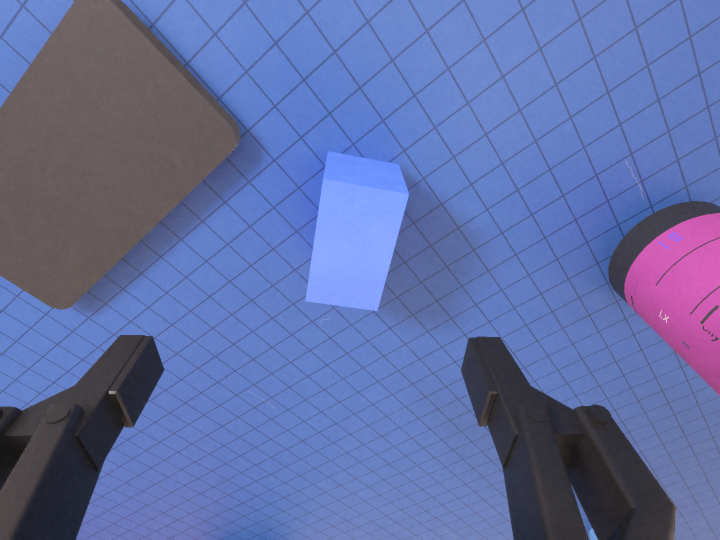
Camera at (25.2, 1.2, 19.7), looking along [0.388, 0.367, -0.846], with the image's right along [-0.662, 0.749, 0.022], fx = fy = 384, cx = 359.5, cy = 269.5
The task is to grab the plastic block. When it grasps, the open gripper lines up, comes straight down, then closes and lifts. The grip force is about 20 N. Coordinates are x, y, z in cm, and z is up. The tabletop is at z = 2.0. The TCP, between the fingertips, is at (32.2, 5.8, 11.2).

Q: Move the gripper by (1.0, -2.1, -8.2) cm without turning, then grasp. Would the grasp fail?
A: Yes

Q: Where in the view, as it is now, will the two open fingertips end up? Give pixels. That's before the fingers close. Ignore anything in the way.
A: (181, 218) and (376, 221)

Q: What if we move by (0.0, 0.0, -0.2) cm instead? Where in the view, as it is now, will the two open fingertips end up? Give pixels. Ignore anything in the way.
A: (161, 349) and (462, 350)

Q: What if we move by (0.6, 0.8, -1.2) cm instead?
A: (187, 348) and (456, 349)
